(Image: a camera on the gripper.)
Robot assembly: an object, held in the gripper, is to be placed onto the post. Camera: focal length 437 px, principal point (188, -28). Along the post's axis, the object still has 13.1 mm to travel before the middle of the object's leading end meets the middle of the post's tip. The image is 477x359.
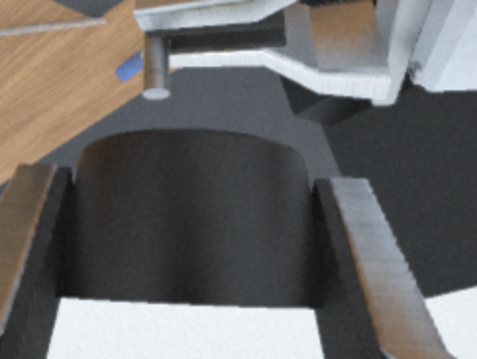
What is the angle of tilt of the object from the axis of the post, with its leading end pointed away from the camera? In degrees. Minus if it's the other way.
-2

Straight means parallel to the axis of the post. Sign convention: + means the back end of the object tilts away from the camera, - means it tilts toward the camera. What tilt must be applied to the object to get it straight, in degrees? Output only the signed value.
-2

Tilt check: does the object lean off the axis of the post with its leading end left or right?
Right

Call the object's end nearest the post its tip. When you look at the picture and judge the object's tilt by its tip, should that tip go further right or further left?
The tip should go further left.

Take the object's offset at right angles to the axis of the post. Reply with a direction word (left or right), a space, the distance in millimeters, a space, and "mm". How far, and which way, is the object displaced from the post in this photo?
right 7 mm

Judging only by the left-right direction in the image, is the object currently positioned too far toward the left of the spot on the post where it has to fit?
No

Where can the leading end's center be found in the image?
(192, 160)

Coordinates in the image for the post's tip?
(156, 94)

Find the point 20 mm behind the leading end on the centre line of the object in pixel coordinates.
(188, 293)

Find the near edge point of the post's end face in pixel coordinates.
(155, 88)

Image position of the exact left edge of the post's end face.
(142, 94)

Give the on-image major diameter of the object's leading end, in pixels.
226 px

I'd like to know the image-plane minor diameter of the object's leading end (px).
56 px

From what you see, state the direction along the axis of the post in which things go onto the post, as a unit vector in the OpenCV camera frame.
[-0.04, -0.78, 0.62]

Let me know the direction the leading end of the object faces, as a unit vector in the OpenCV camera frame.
[0.03, -0.81, 0.59]

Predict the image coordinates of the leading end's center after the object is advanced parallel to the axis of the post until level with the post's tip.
(189, 93)

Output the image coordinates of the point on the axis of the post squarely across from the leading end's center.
(155, 161)

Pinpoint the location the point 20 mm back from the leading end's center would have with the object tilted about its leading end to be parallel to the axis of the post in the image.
(197, 293)
